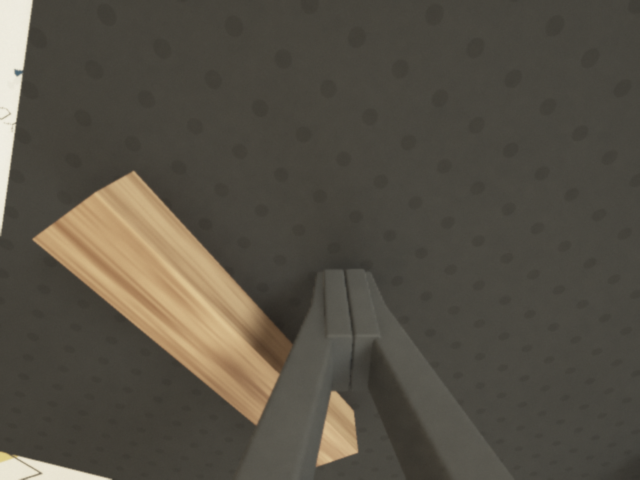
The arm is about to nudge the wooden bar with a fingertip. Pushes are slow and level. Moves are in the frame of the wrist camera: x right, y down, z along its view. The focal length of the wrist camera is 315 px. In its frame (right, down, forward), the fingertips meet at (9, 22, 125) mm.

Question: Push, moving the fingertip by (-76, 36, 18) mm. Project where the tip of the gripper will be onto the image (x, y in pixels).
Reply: (171, 366)

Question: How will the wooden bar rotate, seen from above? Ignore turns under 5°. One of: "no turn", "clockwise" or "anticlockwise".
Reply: anticlockwise

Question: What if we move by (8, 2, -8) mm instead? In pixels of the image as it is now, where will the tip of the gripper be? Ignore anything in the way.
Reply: (366, 302)

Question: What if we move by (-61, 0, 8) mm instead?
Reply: (197, 291)
